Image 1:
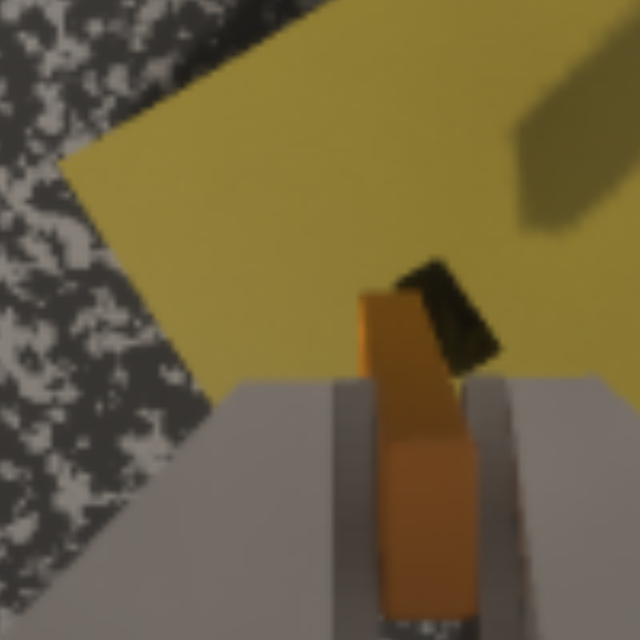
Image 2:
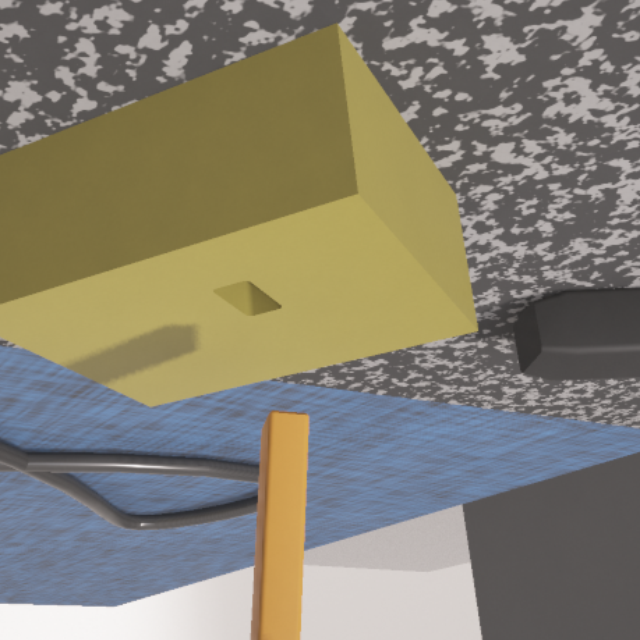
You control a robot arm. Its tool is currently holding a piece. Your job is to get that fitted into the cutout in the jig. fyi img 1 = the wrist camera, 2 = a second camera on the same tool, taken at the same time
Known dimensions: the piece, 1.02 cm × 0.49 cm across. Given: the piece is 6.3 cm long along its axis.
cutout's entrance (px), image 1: (446, 318)
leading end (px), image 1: (389, 350)
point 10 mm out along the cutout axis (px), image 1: (439, 343)
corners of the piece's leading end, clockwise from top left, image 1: (358, 290), (420, 289), (420, 410), (359, 410)
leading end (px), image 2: (284, 420)
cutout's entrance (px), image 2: (248, 299)
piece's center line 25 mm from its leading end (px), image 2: (275, 626)
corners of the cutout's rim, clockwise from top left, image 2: (210, 290), (247, 279), (284, 307), (248, 317)
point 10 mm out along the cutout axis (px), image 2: (253, 371)
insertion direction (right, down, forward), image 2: [-0.05, -0.93, 0.36]
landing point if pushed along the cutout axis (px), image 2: (274, 301)
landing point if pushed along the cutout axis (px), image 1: (406, 309)
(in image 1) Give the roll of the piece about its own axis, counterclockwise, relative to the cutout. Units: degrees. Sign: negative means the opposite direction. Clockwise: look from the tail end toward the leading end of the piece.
-32
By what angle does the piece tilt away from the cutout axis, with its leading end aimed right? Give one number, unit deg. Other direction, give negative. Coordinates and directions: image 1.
-7
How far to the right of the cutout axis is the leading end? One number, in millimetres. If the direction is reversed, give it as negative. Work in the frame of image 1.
-4
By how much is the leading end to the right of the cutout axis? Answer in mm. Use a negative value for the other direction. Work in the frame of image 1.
-4
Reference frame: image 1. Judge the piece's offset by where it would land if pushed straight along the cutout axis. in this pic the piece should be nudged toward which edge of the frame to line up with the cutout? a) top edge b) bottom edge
b
